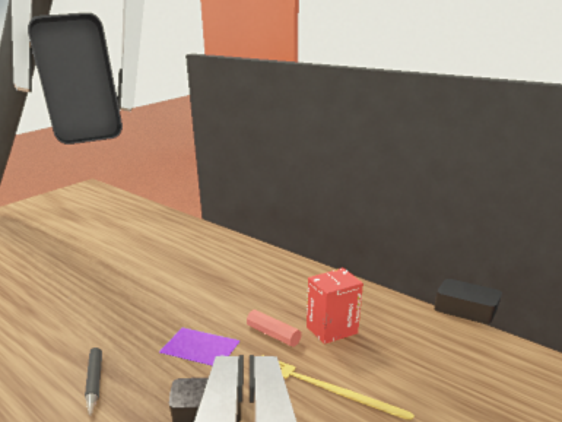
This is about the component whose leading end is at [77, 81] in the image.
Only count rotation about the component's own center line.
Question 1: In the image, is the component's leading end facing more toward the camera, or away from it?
toward

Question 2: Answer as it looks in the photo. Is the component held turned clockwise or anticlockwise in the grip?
anticlockwise

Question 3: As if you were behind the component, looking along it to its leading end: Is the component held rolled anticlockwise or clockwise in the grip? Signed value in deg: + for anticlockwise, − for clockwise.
-17
